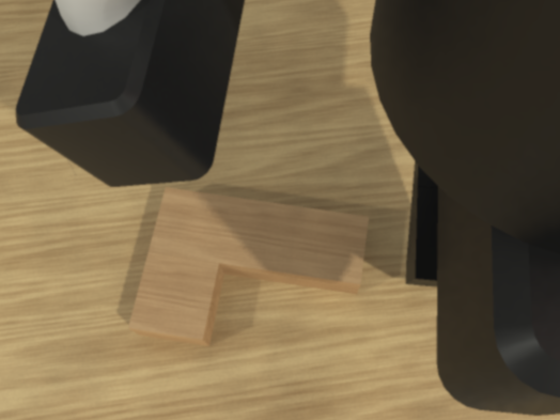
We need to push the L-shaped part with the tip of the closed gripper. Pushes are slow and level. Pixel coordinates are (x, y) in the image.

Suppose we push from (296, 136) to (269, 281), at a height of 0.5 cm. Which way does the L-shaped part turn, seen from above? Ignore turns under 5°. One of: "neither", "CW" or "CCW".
CW
